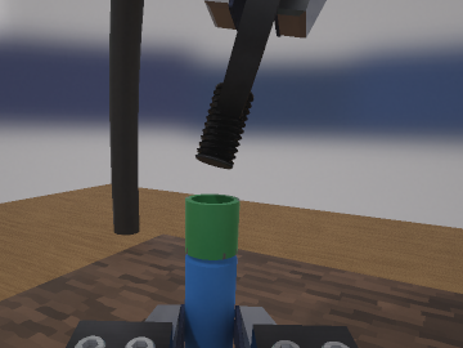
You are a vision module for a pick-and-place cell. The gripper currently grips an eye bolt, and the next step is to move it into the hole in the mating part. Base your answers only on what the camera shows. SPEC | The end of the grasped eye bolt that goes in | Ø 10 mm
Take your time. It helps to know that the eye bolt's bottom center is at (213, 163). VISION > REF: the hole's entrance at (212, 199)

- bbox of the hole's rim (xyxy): [191, 195, 233, 203]
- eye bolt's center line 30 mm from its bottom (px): (249, 42)
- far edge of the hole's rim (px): (212, 195)
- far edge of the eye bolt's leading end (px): (212, 166)
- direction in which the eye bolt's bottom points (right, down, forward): [-0.28, 0.96, 0.04]
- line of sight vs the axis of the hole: 79°
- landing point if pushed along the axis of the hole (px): (212, 198)
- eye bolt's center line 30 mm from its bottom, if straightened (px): (217, 24)

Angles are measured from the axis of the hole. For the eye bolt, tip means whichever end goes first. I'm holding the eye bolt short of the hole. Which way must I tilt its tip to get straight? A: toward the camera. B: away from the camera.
B

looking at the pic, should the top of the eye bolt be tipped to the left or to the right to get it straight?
left

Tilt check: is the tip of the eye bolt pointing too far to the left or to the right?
left

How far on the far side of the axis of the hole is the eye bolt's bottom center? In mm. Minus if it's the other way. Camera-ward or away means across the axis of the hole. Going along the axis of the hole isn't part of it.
0.2
